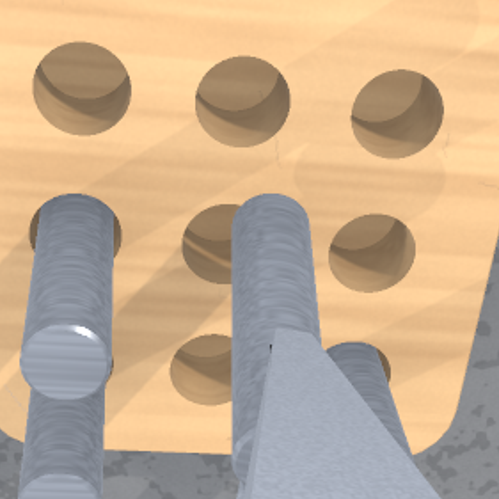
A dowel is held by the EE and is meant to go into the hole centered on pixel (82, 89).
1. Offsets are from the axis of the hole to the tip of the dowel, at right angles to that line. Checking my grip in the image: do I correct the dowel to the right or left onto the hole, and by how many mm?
Left, 27.1 mm
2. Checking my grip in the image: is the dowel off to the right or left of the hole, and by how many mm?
Right, 27.1 mm
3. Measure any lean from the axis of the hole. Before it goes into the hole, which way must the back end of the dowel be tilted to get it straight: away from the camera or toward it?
The back end must be tilted 4.4° toward the camera.
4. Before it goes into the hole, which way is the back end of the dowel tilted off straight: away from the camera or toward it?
The back end is tilted 4.4° away from the camera.
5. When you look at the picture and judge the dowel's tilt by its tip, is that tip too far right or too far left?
The tip is too far right.
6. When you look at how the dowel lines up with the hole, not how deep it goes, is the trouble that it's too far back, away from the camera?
Yes
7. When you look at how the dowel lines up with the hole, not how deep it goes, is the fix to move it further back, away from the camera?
No
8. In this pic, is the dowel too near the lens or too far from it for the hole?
Too far
